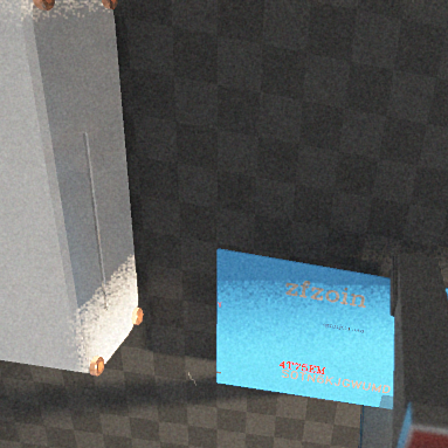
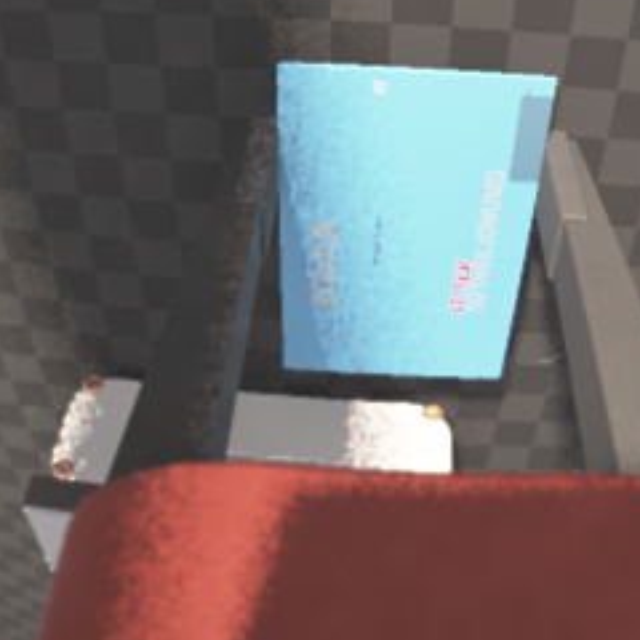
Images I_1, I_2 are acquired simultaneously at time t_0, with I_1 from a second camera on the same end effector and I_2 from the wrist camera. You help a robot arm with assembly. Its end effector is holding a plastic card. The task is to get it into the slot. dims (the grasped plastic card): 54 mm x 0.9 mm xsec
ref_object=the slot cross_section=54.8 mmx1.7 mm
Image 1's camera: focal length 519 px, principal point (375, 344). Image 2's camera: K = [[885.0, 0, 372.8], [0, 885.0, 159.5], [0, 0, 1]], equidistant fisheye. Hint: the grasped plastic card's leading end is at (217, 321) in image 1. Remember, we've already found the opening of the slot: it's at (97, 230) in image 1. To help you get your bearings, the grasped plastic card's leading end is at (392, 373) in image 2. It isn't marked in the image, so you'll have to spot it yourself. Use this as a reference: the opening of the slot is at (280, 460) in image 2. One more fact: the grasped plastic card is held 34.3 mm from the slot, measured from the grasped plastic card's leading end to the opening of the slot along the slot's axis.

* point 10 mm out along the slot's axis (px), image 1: (131, 236)
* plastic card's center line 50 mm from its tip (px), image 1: (361, 344)
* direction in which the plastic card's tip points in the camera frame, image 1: [-0.98, -0.16, -0.08]
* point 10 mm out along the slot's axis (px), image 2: (279, 439)
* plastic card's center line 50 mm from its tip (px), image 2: (405, 217)
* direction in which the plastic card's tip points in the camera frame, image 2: [-0.04, 0.82, 0.57]
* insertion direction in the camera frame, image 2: [-0.04, 0.82, 0.57]
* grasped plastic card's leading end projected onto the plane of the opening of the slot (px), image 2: (384, 453)
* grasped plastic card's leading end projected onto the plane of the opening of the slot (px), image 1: (114, 304)

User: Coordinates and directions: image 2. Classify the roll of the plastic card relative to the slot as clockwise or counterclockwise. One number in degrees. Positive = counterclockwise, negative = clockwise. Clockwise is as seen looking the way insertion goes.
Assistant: +1

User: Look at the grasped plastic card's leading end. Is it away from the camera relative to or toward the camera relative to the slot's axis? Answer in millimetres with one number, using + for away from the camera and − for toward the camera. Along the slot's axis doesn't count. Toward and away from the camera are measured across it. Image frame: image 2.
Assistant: +3

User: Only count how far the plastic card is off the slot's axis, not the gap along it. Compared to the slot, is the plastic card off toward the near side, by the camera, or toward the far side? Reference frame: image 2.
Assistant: Toward the far side, 3 mm.

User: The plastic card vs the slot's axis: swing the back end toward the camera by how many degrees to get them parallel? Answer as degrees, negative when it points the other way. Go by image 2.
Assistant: 0

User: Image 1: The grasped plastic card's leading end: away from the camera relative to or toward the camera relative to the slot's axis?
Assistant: away

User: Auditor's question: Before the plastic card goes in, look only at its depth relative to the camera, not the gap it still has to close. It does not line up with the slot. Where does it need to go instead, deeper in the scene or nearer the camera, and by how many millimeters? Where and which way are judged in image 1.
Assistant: Nearer the camera, 19 mm
